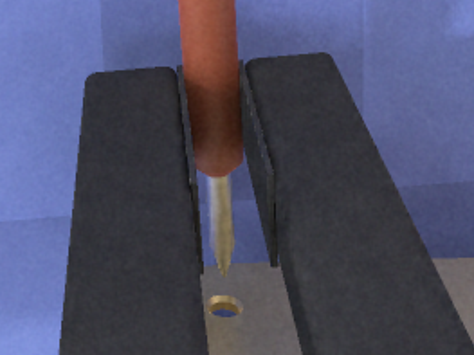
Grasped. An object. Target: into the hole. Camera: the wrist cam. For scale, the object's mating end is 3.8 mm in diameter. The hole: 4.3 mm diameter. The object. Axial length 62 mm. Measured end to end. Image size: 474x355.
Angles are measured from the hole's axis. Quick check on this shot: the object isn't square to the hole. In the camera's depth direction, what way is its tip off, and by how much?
Away from the camera, 6°
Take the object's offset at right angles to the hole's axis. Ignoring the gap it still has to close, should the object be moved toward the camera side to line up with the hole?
Yes
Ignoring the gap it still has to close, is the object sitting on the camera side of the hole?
No
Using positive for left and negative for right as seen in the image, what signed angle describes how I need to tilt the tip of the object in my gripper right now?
6°
